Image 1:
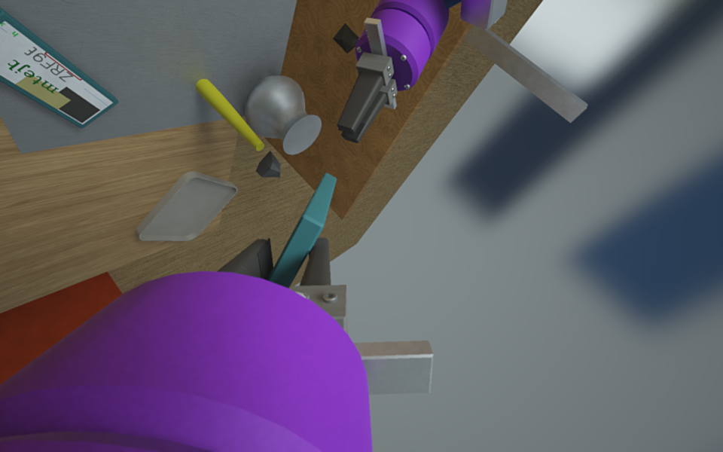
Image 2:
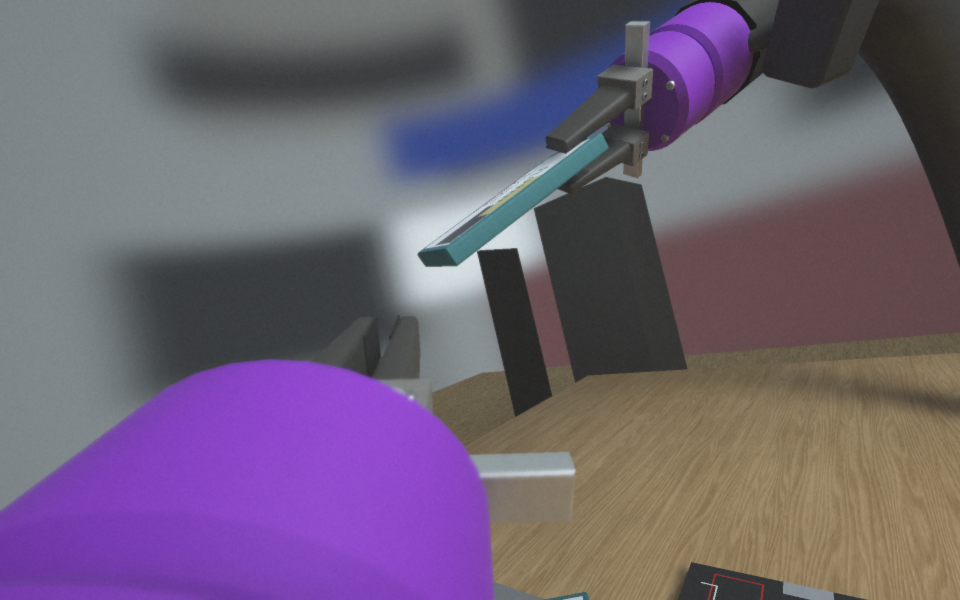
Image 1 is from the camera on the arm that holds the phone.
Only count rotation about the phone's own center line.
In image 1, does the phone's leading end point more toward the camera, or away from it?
Away

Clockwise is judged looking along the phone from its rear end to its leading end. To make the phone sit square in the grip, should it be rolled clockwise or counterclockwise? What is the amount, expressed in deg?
Counterclockwise, 31 deg

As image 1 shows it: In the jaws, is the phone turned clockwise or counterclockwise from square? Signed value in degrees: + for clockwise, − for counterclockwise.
31

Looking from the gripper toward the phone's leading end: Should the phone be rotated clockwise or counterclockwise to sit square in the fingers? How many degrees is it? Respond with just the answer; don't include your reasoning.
Counterclockwise, 31 deg

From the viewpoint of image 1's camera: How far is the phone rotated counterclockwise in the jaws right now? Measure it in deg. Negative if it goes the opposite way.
-31
